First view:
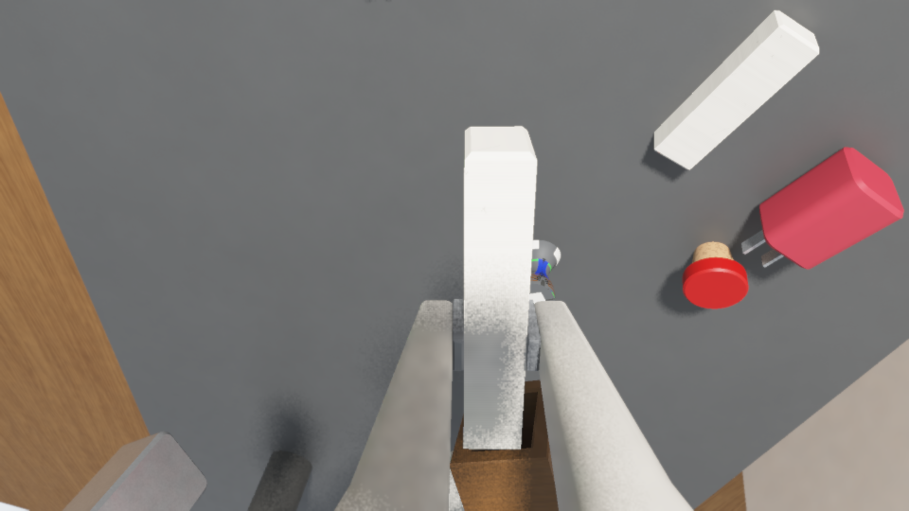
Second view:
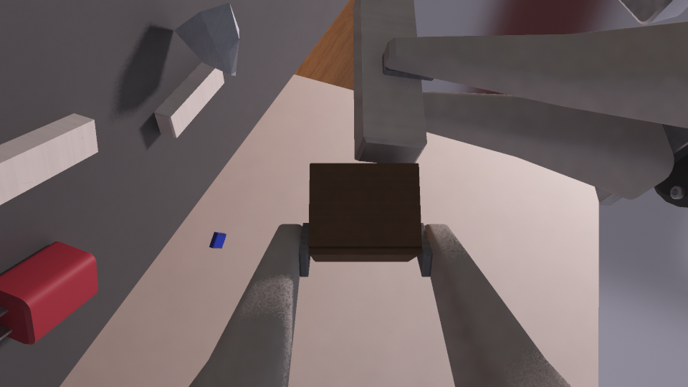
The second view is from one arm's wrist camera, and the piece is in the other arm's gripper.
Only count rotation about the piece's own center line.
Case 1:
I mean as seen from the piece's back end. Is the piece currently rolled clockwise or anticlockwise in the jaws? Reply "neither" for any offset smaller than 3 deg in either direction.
neither
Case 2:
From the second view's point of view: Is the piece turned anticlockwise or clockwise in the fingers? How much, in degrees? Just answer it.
0 deg
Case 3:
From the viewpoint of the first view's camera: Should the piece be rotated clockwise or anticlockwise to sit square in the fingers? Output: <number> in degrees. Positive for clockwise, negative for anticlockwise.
0
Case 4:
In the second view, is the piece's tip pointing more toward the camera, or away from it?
Toward
